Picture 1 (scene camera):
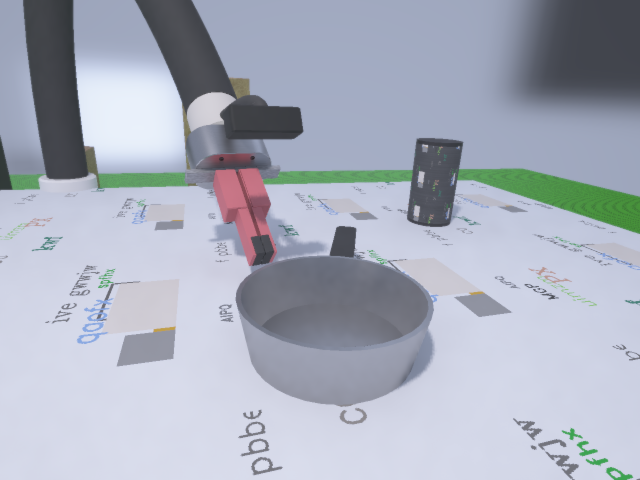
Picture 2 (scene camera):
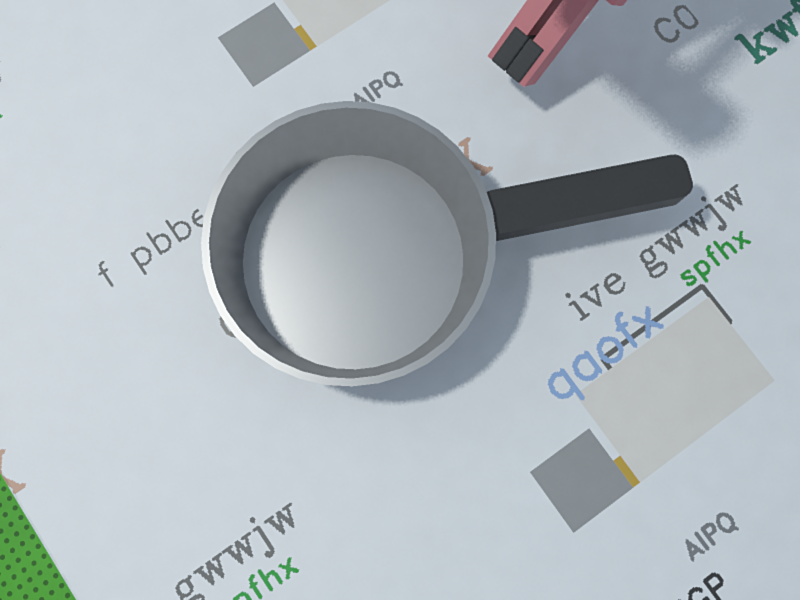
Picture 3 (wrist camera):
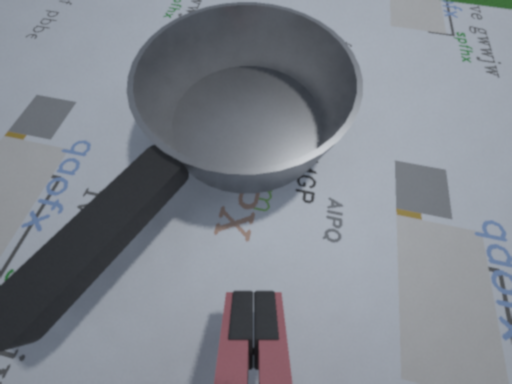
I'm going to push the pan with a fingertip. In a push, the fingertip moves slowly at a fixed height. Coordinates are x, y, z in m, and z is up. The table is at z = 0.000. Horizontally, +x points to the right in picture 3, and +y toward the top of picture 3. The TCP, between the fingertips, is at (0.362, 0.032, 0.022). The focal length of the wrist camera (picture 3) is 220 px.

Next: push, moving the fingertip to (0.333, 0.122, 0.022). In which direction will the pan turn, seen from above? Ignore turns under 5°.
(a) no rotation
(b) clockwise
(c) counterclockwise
b

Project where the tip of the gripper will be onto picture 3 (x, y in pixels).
(207, 144)

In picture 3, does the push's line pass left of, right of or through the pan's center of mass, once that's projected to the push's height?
Left of it
